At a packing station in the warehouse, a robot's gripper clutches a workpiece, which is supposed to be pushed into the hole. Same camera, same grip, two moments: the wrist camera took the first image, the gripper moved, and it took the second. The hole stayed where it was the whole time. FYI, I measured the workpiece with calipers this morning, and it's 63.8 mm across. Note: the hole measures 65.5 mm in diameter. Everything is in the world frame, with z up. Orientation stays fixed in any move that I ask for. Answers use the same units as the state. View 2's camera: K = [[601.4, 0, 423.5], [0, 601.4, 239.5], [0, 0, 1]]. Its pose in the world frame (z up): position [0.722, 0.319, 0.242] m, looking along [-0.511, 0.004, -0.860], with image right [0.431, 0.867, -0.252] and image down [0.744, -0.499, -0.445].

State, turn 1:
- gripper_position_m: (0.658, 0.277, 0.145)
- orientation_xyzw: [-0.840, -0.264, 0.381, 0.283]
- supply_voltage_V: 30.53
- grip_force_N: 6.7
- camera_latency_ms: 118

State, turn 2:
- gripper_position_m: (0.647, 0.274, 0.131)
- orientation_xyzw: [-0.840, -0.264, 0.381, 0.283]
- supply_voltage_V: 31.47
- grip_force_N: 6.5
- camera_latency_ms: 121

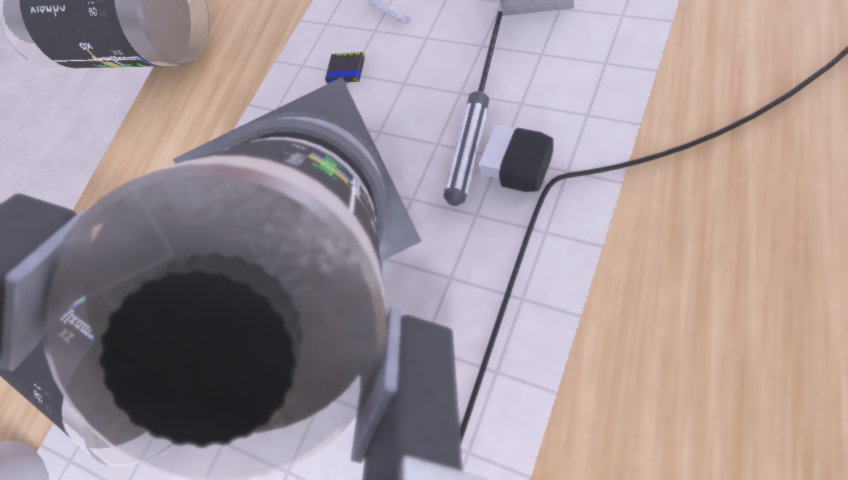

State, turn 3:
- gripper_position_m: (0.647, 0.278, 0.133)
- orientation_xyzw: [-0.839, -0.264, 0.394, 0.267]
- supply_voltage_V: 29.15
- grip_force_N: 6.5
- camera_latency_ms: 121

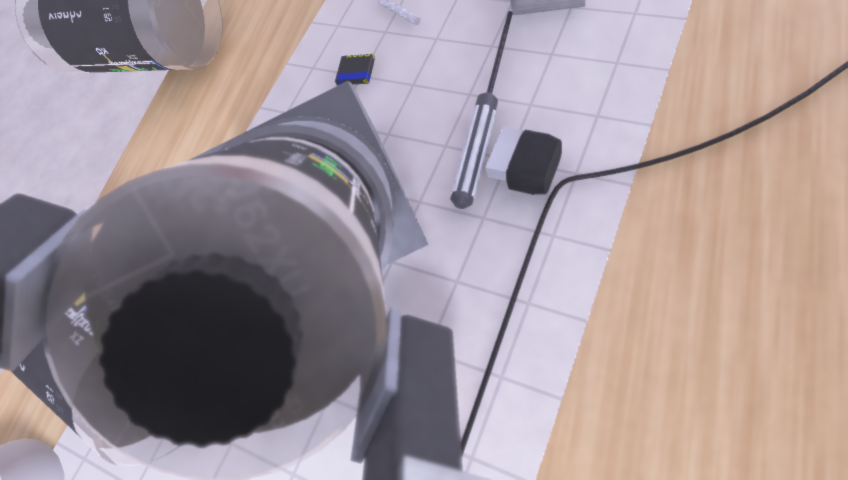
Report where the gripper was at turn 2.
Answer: (0.647, 0.274, 0.131)

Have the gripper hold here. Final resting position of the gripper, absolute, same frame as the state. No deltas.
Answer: (0.647, 0.278, 0.133)
